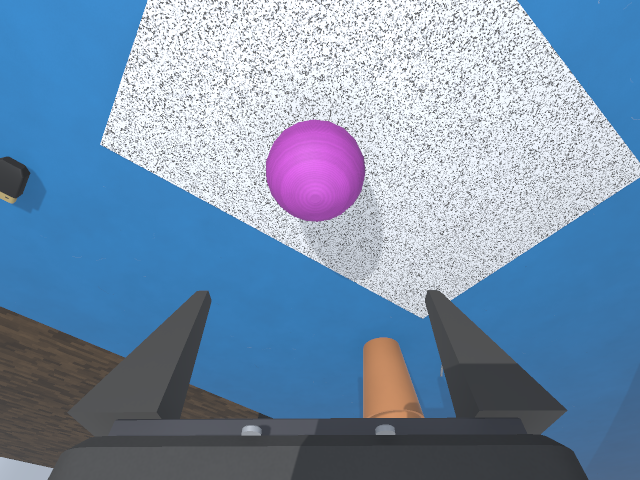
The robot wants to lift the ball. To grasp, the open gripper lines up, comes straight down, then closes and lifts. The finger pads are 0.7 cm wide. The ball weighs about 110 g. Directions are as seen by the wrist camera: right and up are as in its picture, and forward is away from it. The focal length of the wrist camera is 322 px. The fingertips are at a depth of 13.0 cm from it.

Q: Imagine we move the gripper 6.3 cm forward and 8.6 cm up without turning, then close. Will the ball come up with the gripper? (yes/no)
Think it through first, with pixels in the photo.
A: Open fingertips: (246, 133) and (392, 133)
Their height above the table: 5.6 cm
Way in: clear.
Between the pads: nothing. They close 0.5 cm to the side of it.
Answer: no

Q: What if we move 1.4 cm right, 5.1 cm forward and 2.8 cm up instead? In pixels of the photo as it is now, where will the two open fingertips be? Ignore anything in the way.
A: (266, 229) and (421, 229)

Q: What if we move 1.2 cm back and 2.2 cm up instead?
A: (199, 239) and (436, 239)
